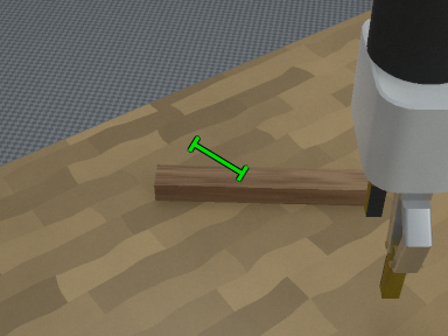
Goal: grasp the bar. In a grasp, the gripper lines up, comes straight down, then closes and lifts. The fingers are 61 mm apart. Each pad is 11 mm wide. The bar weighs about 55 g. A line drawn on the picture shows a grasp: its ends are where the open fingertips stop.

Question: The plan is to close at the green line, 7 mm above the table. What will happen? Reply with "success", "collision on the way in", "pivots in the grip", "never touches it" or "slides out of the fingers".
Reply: collision on the way in
